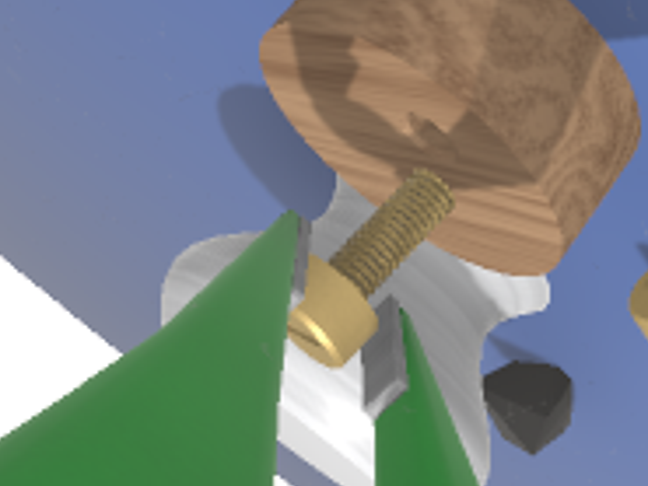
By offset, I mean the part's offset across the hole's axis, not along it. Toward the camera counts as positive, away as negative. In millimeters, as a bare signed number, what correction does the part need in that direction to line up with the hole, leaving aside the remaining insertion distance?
3.0

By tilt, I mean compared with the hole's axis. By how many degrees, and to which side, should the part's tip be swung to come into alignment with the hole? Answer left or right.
5 degrees, left

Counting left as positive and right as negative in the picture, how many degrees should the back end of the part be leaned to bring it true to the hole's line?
-5°

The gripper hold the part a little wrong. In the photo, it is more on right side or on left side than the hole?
Right side
